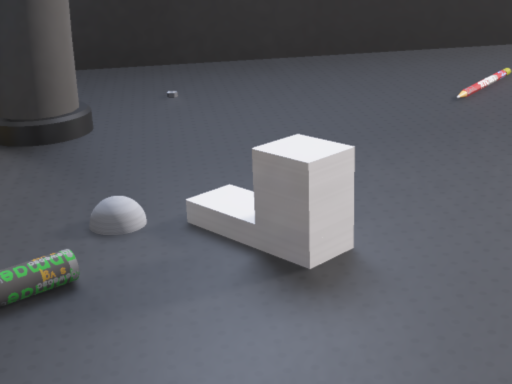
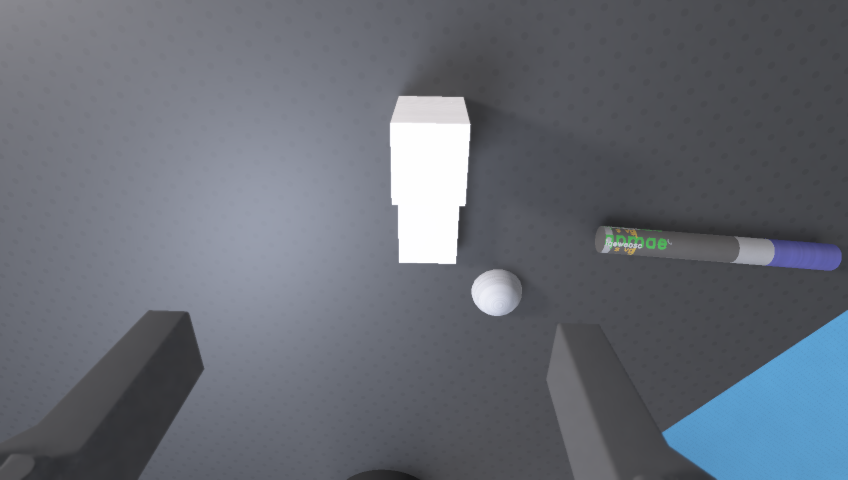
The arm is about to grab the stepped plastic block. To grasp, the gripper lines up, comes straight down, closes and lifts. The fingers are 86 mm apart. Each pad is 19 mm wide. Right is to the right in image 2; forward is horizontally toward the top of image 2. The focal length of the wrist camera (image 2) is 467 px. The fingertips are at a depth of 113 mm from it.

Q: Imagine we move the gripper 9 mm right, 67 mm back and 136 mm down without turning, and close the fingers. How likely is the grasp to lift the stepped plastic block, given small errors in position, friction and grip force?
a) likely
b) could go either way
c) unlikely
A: c

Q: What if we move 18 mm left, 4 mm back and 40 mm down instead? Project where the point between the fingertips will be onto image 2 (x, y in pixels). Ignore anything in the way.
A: [332, 272]

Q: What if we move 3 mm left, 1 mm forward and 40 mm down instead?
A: [377, 260]
